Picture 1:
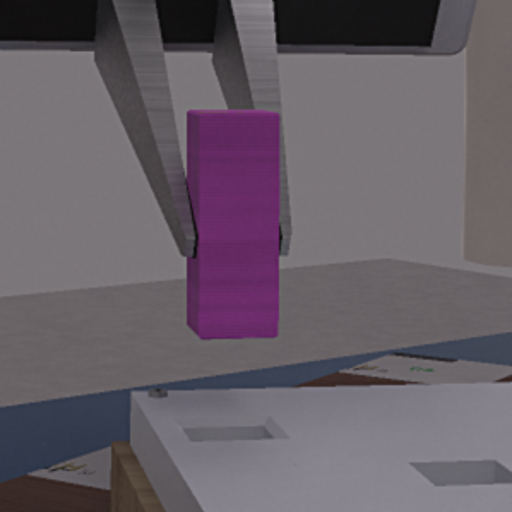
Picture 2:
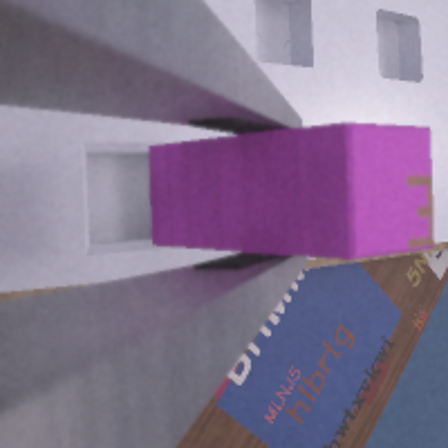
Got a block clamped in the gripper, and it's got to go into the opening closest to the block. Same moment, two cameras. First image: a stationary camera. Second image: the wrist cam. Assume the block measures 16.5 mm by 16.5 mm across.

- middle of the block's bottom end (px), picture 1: [231, 332]
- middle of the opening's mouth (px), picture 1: [230, 428]
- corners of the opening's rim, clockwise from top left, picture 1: [181, 420], [263, 417], [281, 437], [195, 439]
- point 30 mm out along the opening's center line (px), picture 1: [232, 287]
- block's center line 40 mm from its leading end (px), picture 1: [232, 141]
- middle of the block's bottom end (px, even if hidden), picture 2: [189, 194]
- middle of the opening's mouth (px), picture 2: [132, 196]
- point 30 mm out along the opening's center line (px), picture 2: [225, 192]
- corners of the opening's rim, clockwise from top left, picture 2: [90, 150], [168, 150], [172, 239], [93, 245]
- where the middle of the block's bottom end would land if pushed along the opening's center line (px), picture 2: [130, 196]
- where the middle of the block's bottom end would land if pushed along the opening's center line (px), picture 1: [230, 427]

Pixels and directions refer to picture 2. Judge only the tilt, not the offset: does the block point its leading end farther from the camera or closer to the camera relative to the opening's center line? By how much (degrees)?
farther, 0.4 degrees

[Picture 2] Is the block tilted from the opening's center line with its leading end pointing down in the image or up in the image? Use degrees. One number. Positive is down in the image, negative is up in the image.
-0.5
